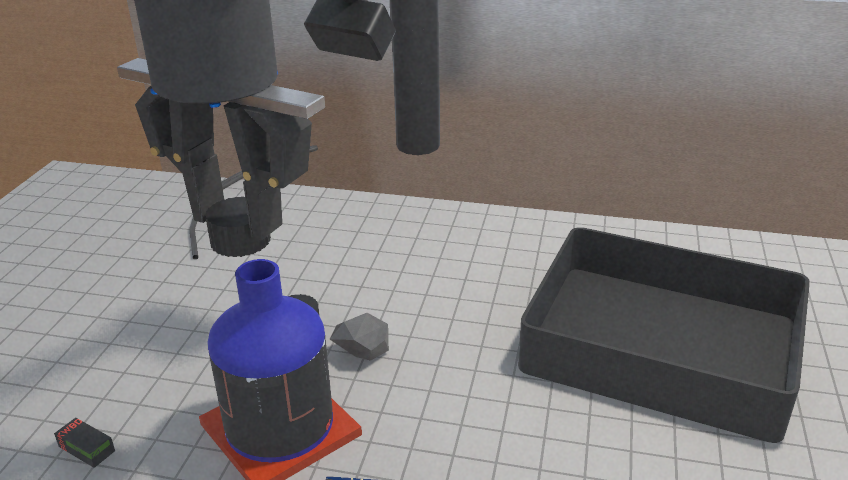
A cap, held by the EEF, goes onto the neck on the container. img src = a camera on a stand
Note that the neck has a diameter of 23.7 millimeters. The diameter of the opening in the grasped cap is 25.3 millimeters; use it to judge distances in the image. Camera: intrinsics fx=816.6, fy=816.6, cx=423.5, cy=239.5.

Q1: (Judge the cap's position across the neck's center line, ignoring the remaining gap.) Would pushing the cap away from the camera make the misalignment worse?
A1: No
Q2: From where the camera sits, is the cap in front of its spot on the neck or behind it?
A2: in front
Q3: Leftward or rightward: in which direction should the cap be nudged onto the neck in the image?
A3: Rightward
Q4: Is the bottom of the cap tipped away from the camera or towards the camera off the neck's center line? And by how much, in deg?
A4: 0°
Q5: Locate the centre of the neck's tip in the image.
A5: x=257, y=270
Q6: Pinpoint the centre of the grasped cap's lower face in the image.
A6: x=240, y=240
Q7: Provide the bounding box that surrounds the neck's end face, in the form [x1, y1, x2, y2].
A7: [235, 259, 277, 282]
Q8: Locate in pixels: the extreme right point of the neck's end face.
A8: x=277, y=267
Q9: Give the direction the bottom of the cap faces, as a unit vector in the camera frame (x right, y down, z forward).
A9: [0.01, 0.84, 0.53]
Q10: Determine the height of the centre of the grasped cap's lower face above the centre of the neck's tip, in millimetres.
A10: 23.7
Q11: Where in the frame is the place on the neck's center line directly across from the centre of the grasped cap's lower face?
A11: x=251, y=233
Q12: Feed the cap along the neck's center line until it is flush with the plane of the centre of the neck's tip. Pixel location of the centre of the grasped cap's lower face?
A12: x=246, y=278
